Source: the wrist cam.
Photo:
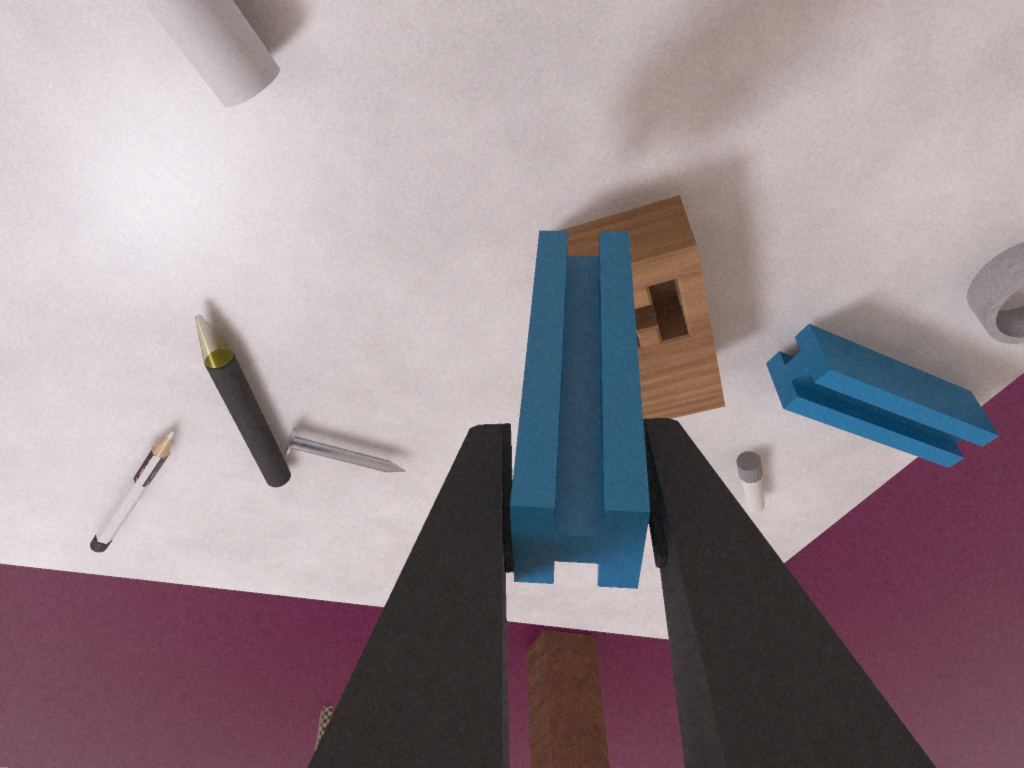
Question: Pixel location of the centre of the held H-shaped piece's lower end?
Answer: (582, 269)
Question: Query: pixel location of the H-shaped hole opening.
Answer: (644, 319)
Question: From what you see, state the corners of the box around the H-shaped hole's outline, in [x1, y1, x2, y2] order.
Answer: [599, 281, 688, 353]
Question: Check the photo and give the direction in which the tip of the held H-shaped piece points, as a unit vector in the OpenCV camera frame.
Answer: [0.08, -0.67, 0.73]
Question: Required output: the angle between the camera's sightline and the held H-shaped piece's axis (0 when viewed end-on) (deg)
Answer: 33°
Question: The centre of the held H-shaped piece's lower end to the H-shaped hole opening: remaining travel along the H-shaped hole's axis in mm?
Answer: 10.6 mm
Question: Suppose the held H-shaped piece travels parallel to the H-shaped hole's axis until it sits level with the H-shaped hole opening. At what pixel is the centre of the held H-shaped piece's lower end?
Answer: (578, 244)
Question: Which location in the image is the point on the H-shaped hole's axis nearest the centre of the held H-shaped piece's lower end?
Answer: (650, 344)
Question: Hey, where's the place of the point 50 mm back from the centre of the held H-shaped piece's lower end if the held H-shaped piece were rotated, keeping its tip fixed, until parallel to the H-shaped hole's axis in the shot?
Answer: (605, 417)
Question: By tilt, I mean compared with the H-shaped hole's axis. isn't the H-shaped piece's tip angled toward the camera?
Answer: no
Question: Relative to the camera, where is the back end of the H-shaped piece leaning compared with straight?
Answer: Toward the camera
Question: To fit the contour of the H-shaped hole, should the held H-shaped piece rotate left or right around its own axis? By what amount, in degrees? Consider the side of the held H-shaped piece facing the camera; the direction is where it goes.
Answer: left, 17°
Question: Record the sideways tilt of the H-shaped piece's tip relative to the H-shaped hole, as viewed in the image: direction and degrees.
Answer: Right, 5°
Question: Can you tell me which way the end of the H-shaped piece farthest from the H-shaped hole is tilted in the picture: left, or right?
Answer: Left
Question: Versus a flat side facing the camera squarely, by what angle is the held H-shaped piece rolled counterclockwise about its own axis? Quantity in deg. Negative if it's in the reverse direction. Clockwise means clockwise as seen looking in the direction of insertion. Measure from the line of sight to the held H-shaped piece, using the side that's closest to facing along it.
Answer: -1
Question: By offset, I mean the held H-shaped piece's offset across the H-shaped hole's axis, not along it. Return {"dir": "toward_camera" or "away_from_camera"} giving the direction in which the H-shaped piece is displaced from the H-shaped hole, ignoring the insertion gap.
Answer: {"dir": "toward_camera"}
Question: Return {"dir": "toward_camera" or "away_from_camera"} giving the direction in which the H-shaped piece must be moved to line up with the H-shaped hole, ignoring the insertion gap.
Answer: {"dir": "away_from_camera"}
